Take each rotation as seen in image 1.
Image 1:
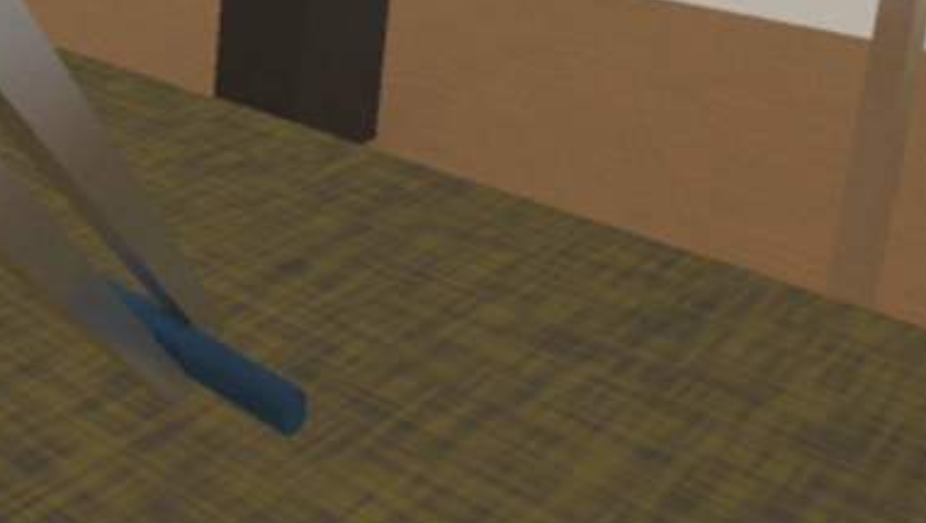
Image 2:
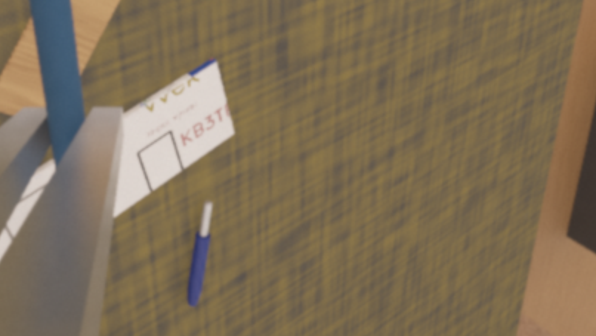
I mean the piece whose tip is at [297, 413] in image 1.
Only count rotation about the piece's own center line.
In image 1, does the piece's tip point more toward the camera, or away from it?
toward

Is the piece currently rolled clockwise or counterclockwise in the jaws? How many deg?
18° clockwise
